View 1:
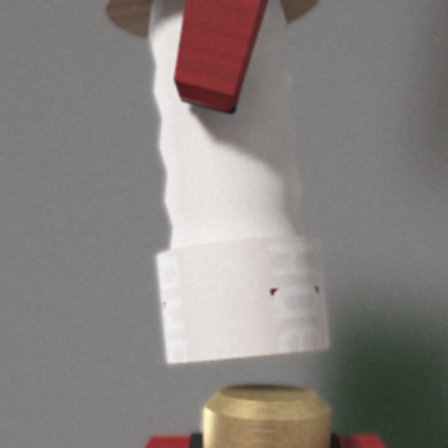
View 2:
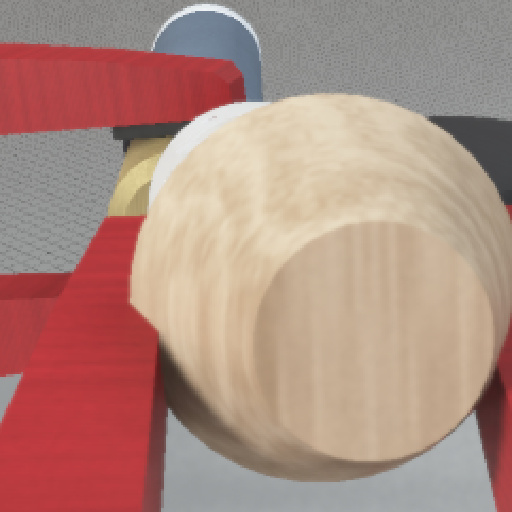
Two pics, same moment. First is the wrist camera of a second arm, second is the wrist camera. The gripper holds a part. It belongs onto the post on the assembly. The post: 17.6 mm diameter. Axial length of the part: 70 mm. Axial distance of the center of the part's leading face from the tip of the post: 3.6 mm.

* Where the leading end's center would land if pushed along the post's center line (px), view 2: (253, 197)
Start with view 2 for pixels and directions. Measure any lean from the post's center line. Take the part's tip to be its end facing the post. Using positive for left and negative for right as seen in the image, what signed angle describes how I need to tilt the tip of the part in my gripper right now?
-6°
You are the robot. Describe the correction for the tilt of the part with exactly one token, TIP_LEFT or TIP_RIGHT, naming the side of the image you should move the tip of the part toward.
TIP_RIGHT
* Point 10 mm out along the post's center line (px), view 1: (270, 320)
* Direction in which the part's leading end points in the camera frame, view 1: [0.10, 0.99, 0.04]
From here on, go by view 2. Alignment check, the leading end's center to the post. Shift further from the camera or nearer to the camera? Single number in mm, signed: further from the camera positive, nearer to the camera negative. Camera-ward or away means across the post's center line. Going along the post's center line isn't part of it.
4
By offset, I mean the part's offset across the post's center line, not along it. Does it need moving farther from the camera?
Yes.
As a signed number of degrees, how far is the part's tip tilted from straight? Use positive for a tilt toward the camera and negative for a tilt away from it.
-8°
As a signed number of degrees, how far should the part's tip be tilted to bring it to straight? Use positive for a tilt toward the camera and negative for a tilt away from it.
+8°
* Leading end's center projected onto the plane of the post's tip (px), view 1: (248, 381)
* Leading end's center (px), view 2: (253, 205)
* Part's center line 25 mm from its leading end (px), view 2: (283, 239)
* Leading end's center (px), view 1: (248, 357)
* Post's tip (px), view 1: (268, 392)
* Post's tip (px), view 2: (181, 228)
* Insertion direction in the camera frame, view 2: [-0.02, -0.23, 0.97]
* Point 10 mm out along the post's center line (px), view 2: (177, 253)
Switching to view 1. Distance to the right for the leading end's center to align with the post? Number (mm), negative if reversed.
3
